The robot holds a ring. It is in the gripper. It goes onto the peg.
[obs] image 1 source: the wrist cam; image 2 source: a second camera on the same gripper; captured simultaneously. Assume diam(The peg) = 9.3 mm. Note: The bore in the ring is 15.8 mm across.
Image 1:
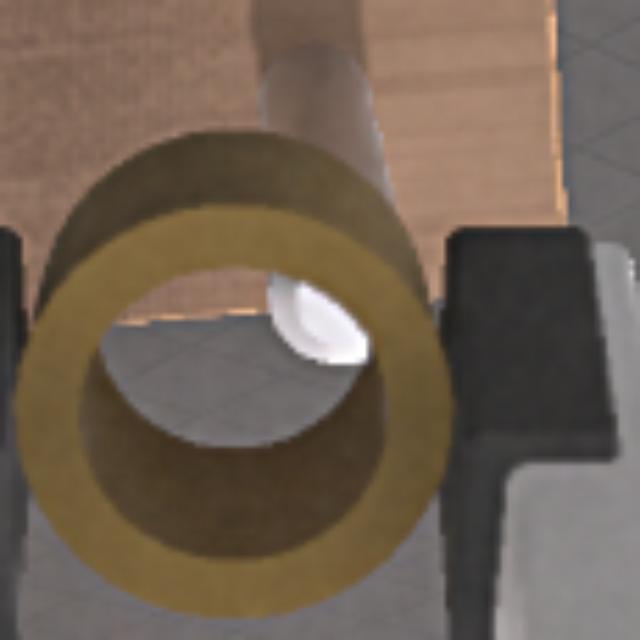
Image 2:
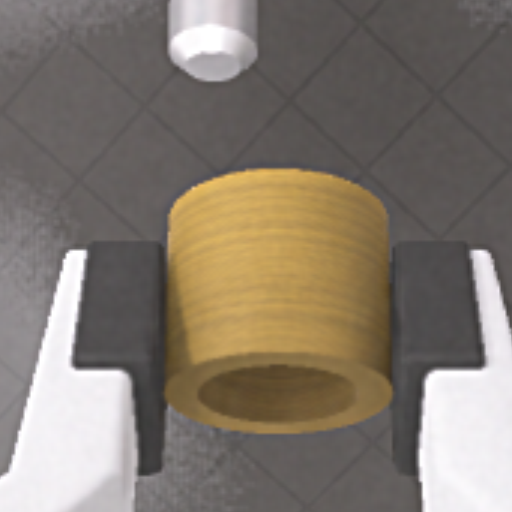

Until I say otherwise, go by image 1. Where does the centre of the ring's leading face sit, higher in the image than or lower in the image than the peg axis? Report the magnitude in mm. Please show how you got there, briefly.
Leading end at (233, 317), peg at (342, 301)
Gap along the axis ≈ 16.1 mm
Pushed straight on, it lands at (233, 248)
Its miss has a component of 52.8 px up in the image
Scale that way ≈ 15.38 px/mm
Offset = 52.8 / 15.38 = 3.4 mm
So: 3.4 mm higher
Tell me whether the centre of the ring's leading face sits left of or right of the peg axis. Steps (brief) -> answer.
Leading end at (233, 317), peg at (342, 301)
Gap along the axis ≈ 16.1 mm
Pushed straight on, it lands at (233, 248)
Its miss has a component of 109.1 px left
Scale that way ≈ 16.02 px/mm
Offset = 109.1 / 16.02 = 6.8 mm
So: Left
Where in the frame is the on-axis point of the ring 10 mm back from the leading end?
(233, 367)
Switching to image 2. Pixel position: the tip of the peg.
(212, 66)
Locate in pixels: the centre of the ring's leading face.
(278, 220)
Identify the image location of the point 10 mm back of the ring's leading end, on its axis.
(278, 311)
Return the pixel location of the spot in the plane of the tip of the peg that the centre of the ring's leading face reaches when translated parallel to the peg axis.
(278, 84)
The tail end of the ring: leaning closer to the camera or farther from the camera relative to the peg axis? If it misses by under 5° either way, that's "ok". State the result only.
ok
